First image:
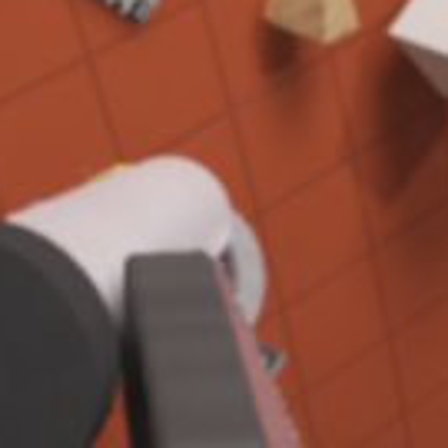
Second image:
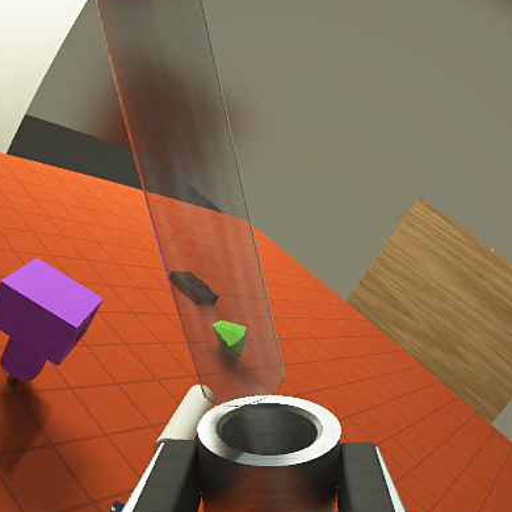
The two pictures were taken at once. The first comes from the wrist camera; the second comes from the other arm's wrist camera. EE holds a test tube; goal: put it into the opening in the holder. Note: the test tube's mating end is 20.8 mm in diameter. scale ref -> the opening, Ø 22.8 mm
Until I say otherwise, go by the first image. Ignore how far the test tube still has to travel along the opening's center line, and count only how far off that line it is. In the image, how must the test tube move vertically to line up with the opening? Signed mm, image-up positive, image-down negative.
-12 mm
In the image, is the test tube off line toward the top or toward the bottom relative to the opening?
Toward the top
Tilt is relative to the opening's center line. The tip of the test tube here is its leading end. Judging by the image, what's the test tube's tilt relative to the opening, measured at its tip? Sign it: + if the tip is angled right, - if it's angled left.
14.1°
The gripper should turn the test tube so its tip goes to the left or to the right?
So the tip goes to the left.
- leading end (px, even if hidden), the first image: [168, 219]
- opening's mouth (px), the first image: [166, 282]
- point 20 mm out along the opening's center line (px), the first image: [180, 299]
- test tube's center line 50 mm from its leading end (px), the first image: [115, 258]
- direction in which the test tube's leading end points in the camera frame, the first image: [0.26, 0.08, 0.96]
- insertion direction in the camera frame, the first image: [0.02, 0.09, 1.00]
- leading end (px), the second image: [244, 384]
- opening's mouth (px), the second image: [269, 426]
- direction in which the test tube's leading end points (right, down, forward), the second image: [0.19, 0.88, 0.43]
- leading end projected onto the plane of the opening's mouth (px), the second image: [244, 407]
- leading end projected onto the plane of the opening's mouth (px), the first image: [164, 215]
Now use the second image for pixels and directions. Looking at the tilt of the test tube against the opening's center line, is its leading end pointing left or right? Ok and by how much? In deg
right, 11.9 degrees
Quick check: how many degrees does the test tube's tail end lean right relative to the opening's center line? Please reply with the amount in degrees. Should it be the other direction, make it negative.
-11.9
